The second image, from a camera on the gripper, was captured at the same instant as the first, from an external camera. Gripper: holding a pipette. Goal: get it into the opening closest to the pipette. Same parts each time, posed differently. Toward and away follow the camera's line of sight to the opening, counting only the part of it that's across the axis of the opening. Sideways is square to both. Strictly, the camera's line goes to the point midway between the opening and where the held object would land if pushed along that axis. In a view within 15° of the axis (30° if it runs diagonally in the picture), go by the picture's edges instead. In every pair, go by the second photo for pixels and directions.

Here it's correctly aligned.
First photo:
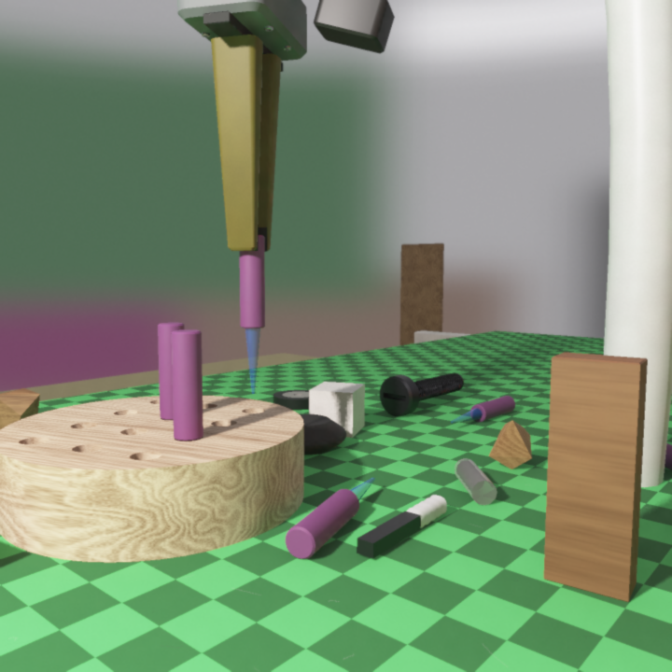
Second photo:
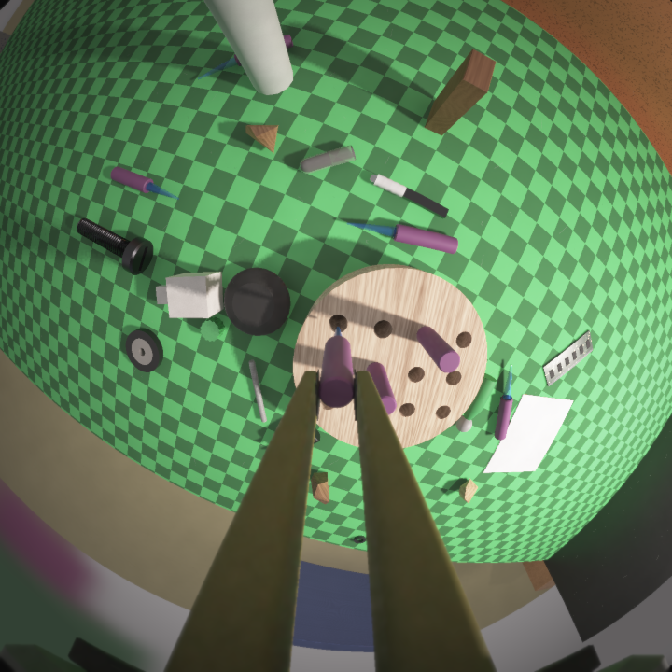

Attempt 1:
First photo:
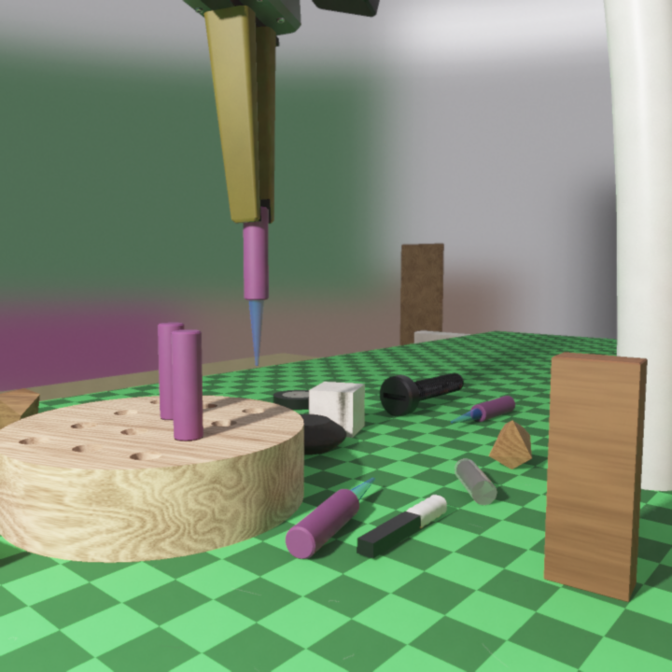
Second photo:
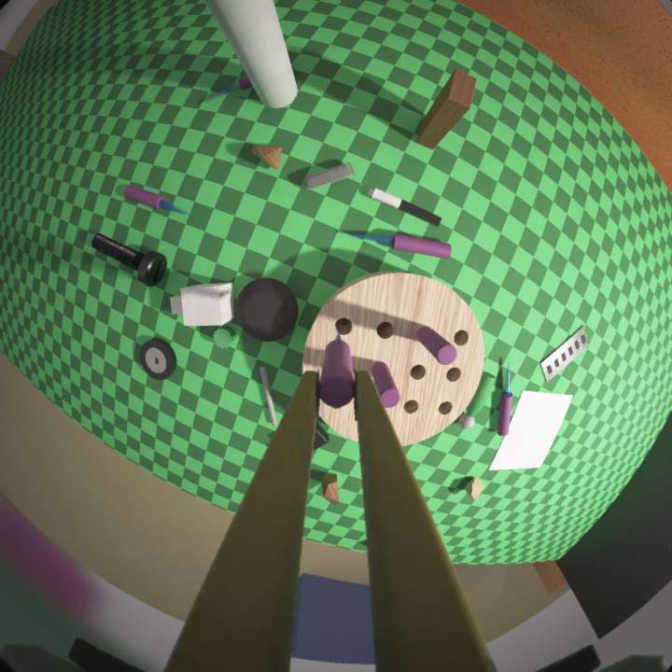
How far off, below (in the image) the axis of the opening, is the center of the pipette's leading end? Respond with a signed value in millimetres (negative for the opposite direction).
-1

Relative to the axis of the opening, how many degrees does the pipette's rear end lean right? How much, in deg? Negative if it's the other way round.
0
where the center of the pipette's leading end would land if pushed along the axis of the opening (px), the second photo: [338, 325]

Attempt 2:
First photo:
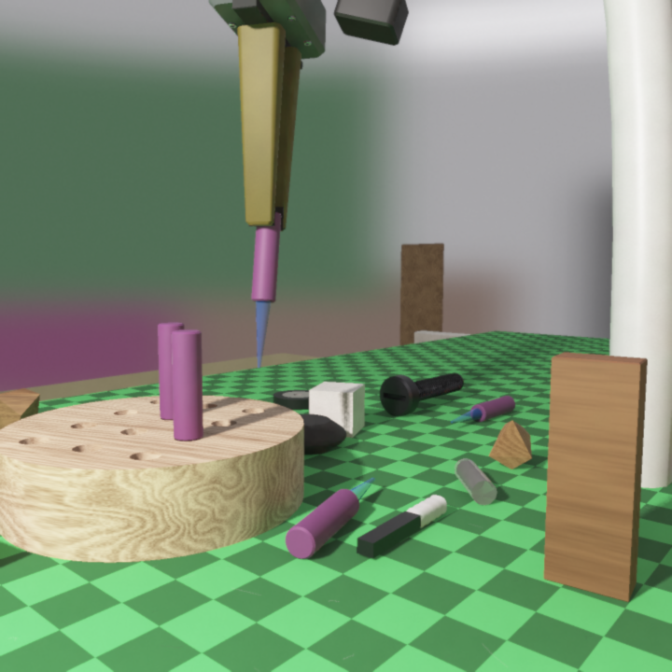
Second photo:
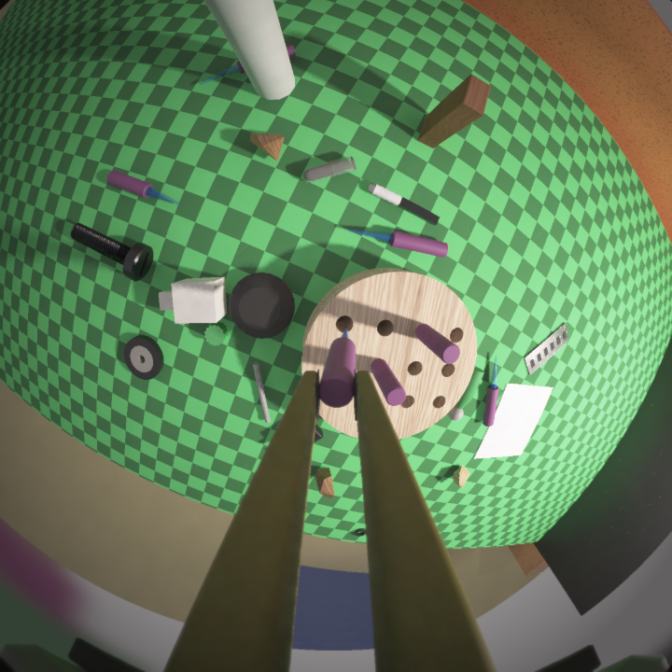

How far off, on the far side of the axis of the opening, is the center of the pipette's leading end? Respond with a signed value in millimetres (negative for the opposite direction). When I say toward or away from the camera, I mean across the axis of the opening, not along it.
-4

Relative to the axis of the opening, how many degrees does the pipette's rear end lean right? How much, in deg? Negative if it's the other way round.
-9
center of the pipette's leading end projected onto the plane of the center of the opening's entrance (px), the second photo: [341, 320]

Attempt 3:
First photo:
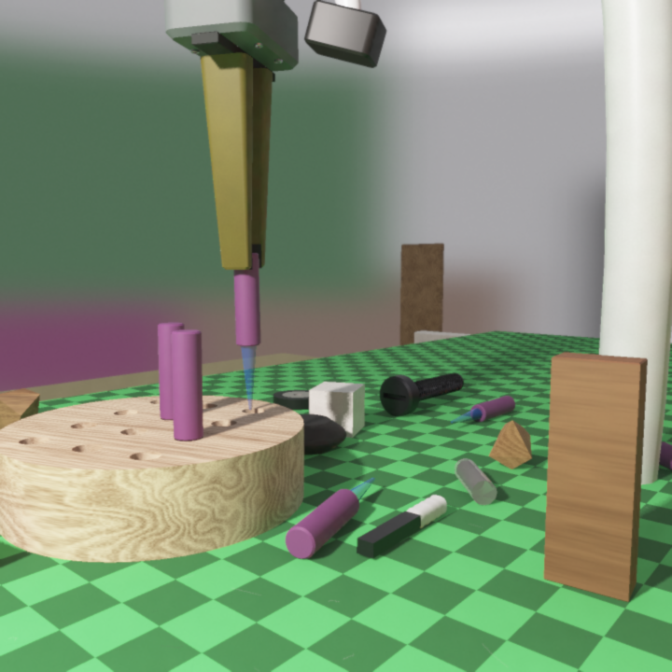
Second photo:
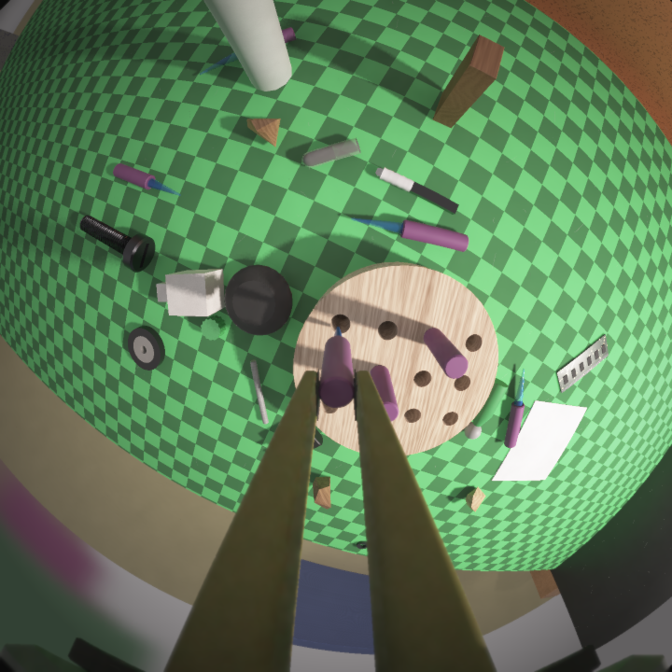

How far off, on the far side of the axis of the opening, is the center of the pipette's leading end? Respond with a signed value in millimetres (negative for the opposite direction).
3

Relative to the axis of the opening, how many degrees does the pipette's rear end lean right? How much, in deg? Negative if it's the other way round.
3
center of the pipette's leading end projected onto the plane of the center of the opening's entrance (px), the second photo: [338, 327]

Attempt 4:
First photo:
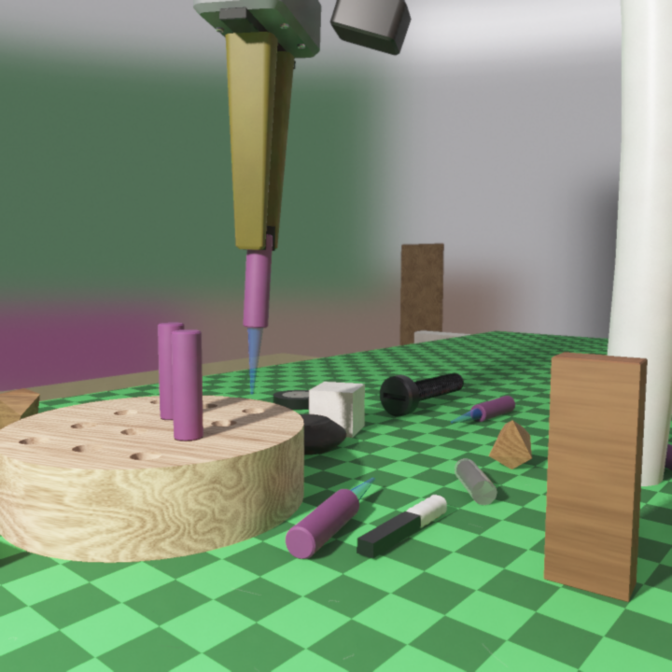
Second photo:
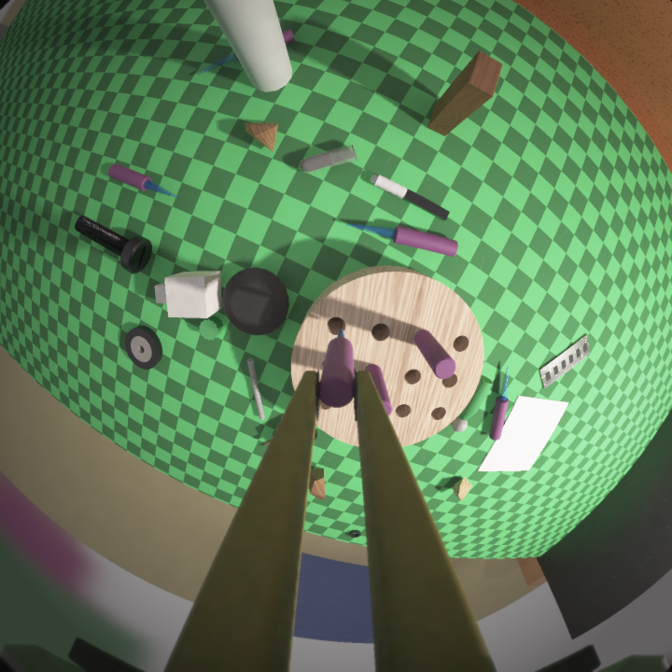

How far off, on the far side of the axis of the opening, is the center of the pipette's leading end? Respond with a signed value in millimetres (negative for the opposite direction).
-1

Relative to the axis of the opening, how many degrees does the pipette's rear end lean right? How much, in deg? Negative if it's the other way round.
-2
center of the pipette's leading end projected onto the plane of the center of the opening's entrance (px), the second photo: [341, 325]
